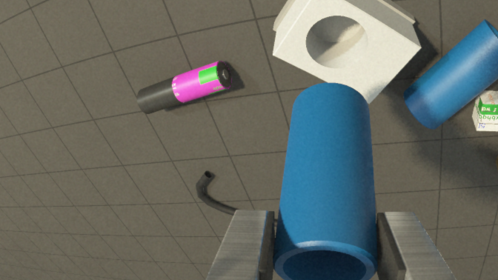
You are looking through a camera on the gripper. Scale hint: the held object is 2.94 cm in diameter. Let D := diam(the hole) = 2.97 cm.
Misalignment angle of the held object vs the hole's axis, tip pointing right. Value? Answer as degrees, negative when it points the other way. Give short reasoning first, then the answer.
Tip at [330, 113]
50 mm back along its center line: [326, 223]
If it were straight, that would be at [333, 223]
The difference has a component of 6.9 px left
At about 3.35 px/mm, that's 6.9 / 3.35 = 2.1 mm
Its back end leans asin(2.1 / 50) = 2° that way, so its tip points right
So: 2
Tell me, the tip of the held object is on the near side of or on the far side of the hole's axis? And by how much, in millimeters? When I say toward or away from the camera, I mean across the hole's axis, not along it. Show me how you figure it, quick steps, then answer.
Tip at [330, 113], hole at [336, 43]
Gap along the axis ≈ 49.7 mm
Pushed straight in, it lands at [328, 45]
Its miss has a component of 2.4 px to the far side
Scale that way ≈ 1.78 px/mm
Offset = 2.4 / 1.78 = 1.3 mm
So: far side, 1.3 mm
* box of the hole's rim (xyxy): [305, 15, 368, 68]
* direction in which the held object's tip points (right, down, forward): [0.08, -0.75, 0.66]
